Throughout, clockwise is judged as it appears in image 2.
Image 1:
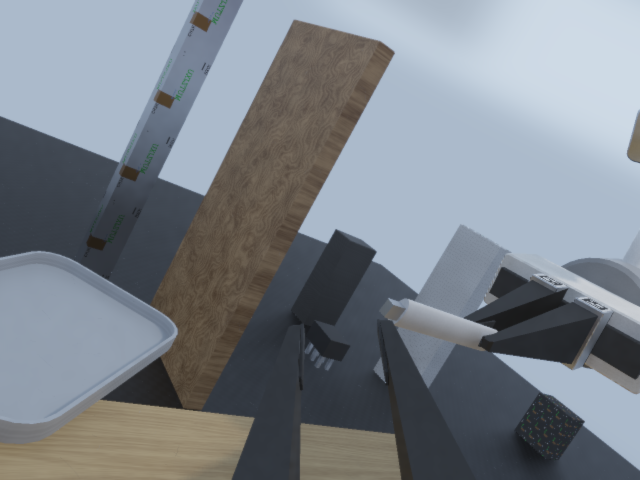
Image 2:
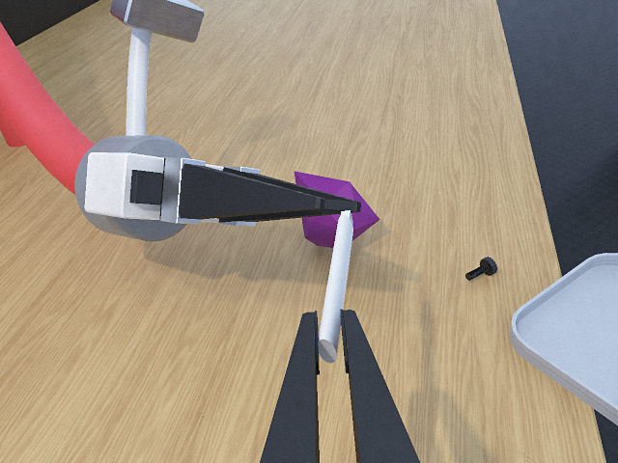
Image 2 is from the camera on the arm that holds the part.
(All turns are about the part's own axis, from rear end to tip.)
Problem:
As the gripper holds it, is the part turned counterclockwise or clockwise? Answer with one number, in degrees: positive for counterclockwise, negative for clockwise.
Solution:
11
